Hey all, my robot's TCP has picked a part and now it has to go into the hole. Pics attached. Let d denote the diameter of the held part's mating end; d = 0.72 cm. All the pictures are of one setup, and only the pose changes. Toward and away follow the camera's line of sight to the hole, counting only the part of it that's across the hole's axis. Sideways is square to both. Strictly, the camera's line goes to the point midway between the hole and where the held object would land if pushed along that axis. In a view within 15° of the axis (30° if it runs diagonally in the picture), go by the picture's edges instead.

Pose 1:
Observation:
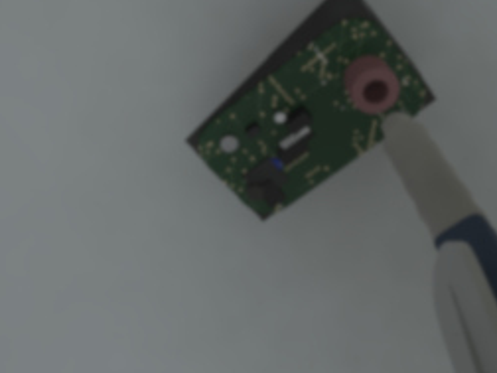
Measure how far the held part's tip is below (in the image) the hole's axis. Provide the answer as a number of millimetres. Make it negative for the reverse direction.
0
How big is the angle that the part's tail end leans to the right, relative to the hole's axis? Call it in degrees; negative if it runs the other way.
0
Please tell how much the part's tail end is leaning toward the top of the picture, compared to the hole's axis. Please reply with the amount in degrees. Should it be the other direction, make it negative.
0
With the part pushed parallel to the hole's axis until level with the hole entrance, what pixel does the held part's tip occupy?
x=375, y=92

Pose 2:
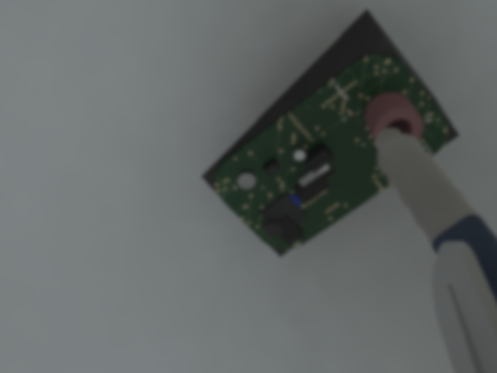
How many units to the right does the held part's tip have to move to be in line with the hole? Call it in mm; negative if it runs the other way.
4
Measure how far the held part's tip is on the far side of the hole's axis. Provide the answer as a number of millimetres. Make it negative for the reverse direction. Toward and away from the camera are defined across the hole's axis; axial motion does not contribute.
-6
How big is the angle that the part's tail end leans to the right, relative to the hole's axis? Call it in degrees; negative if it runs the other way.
3
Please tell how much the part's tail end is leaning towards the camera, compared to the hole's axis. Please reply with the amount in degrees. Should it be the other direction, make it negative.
3
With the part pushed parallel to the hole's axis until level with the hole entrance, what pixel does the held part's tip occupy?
x=378, y=121

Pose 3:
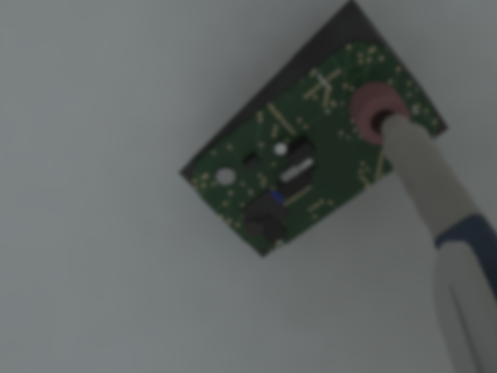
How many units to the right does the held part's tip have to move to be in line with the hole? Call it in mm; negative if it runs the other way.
-2
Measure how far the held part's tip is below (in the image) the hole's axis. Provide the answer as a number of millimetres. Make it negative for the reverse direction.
0
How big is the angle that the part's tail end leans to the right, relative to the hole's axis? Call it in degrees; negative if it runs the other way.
0
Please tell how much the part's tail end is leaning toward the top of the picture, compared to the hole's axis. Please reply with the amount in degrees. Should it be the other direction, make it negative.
0
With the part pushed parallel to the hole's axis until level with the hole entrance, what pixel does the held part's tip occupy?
x=392, y=122

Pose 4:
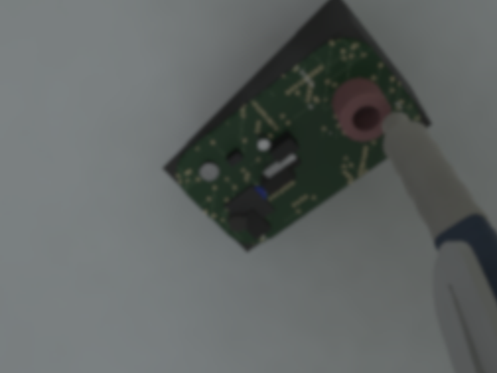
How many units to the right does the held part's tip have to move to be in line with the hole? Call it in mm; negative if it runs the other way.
-6
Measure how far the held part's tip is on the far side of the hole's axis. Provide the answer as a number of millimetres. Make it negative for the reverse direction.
4
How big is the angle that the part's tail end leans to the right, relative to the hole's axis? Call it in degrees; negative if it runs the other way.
0
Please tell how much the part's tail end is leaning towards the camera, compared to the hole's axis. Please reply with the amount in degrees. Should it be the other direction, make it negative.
0
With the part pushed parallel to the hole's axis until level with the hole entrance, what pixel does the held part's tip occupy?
x=392, y=118

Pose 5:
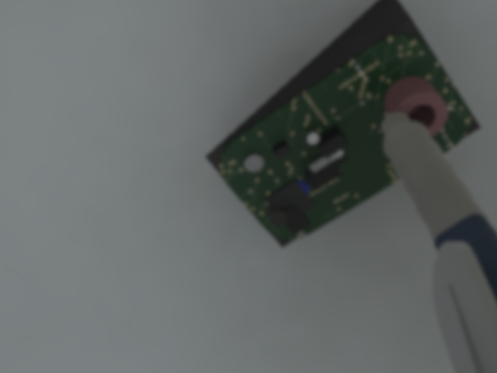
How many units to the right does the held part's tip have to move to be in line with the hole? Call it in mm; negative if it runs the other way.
6
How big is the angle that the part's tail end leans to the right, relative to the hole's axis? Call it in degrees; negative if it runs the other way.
0
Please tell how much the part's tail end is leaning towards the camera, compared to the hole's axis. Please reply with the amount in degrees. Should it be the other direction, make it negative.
0
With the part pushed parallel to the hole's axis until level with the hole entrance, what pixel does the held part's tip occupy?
x=394, y=122

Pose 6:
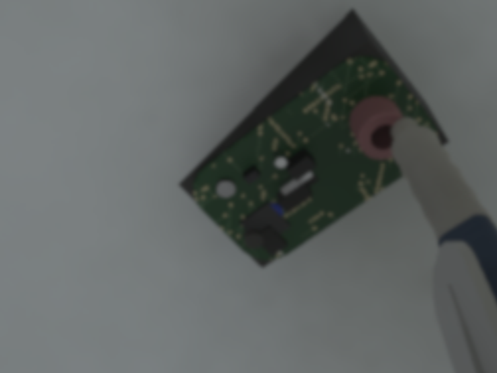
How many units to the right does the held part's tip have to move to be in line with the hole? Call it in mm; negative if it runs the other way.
-5
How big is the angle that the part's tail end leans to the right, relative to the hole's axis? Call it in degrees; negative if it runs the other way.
-1
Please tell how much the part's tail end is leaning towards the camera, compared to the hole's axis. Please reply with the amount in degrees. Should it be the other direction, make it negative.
2
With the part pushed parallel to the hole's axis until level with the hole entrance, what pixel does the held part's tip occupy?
x=403, y=128
